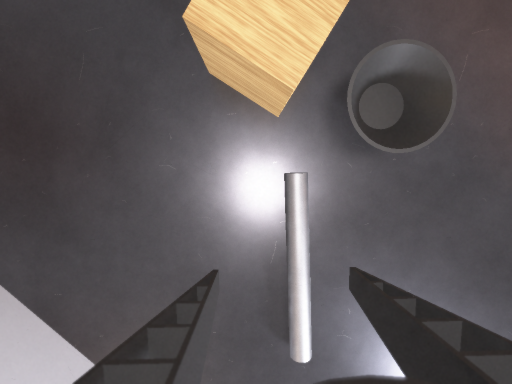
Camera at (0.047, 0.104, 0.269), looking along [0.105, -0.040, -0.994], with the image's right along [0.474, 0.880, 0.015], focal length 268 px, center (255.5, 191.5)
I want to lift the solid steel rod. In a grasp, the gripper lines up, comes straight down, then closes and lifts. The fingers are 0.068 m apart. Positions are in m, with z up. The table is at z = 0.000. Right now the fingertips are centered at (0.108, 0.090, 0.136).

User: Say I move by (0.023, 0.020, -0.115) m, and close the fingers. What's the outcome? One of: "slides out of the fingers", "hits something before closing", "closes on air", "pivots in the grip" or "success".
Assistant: slides out of the fingers

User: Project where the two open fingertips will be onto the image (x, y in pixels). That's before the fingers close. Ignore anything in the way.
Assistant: (263, 237) and (334, 236)

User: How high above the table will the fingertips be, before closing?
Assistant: 0.020 m

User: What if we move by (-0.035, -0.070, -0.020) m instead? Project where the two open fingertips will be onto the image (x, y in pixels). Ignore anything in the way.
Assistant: (91, 270) and (206, 267)

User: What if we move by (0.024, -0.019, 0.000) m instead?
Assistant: (209, 336) and (336, 333)

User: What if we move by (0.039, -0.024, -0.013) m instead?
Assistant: (218, 344) and (333, 342)

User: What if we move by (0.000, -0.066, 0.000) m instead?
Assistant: (110, 337) and (238, 334)
